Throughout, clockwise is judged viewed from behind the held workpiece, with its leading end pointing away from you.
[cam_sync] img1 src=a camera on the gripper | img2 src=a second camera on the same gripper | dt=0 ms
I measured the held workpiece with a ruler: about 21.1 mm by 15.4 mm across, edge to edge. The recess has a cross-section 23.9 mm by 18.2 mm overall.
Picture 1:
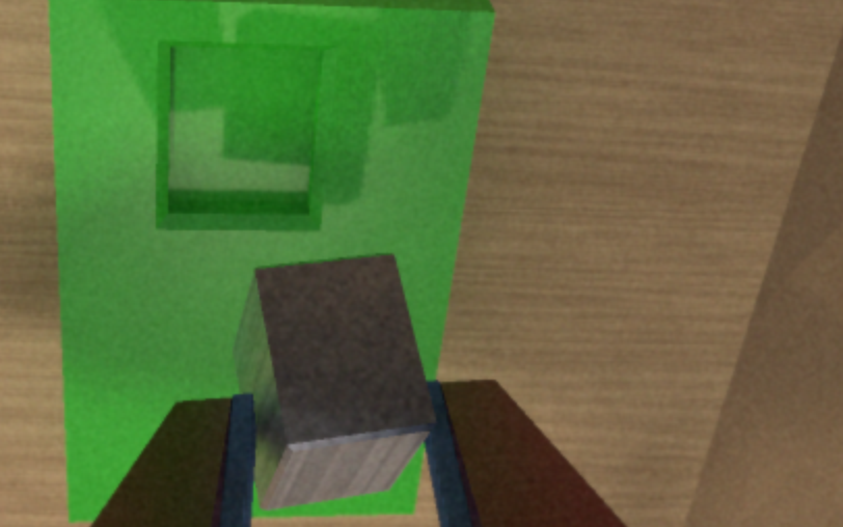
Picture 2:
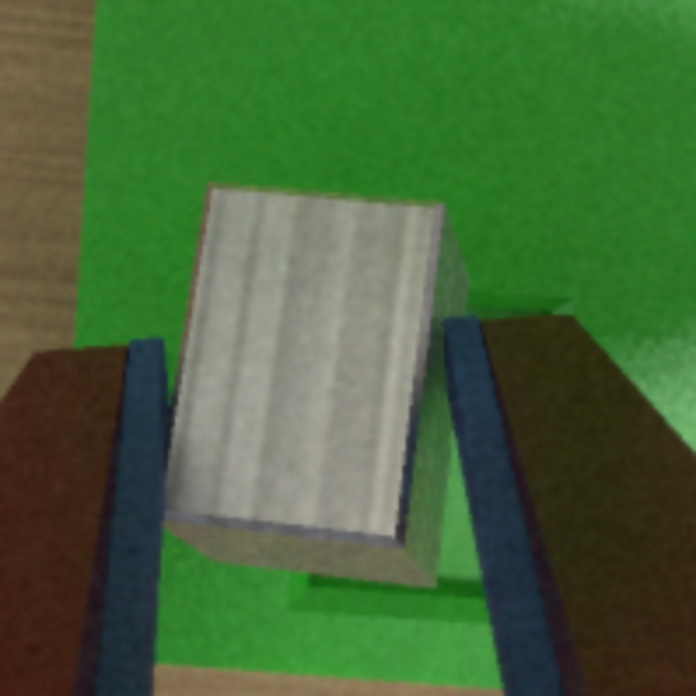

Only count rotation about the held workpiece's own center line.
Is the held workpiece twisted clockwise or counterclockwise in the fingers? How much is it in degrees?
Clockwise, 12 degrees
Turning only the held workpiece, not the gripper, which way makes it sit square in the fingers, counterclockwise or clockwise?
Counterclockwise
